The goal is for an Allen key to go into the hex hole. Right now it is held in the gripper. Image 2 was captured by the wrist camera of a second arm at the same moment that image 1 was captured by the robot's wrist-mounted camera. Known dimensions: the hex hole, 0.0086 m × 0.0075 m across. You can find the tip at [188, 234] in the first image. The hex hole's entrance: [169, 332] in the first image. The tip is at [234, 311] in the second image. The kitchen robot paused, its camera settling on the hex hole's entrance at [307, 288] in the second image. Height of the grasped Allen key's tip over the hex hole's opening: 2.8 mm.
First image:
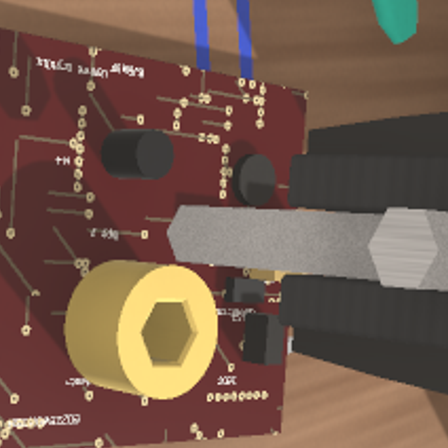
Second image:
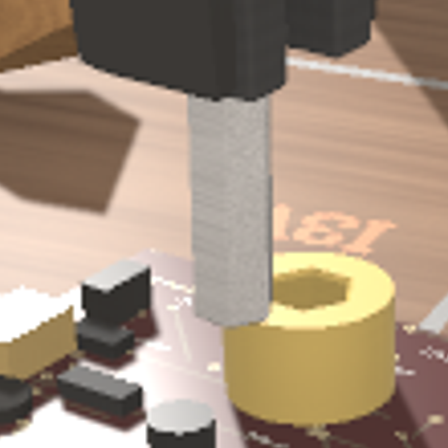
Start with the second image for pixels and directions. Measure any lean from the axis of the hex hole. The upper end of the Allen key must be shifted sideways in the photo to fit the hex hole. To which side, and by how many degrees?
Left, 2°

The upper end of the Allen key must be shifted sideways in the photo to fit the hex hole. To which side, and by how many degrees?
Left, 2°

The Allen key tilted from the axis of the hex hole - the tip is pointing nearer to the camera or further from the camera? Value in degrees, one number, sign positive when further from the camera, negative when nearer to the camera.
1

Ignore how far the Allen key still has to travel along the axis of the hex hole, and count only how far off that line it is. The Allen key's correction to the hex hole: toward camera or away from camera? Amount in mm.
Away from camera, 10 mm.

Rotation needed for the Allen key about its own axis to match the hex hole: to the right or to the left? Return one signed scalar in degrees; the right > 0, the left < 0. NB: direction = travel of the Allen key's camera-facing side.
0

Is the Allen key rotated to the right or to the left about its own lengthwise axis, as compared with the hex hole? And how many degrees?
0°

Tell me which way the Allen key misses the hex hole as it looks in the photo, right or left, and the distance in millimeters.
Left, 7 millimeters

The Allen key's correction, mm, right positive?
7 mm
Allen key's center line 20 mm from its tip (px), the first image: [307, 242]
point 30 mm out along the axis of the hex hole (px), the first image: [357, 362]
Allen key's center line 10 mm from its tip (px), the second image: [232, 210]
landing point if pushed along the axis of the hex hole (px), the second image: [235, 339]
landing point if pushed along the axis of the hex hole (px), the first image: [172, 232]

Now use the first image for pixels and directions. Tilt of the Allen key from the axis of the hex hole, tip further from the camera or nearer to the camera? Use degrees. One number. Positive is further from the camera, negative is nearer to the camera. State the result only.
2

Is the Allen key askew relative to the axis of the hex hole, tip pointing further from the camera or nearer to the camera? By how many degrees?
2° further
